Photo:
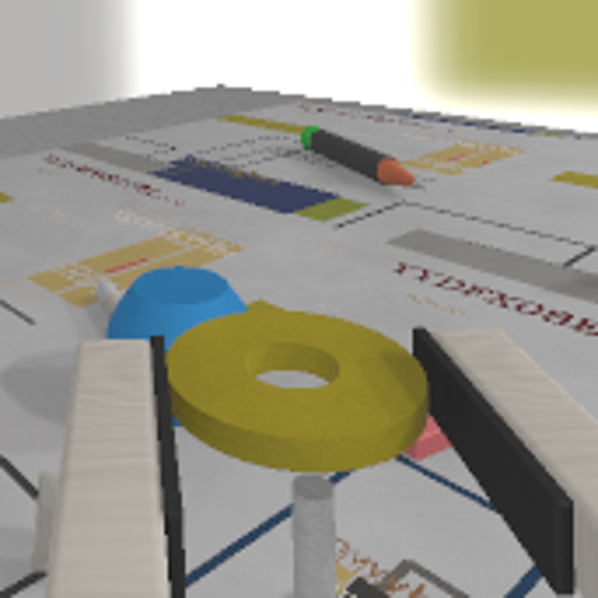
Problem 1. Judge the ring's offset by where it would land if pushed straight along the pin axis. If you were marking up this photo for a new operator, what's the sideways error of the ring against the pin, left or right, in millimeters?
Left, 2.8 mm
